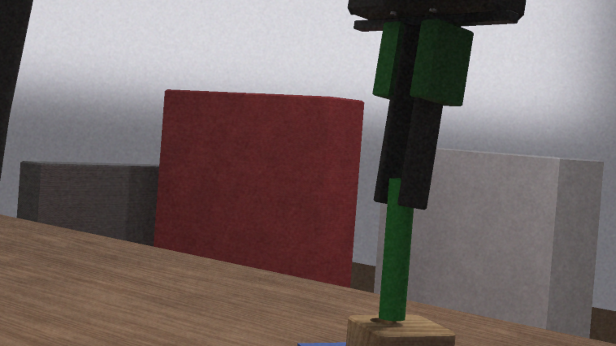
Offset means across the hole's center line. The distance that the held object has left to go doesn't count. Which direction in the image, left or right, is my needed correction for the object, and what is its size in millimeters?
Left, 5 mm

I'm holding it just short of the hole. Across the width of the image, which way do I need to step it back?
To the left.
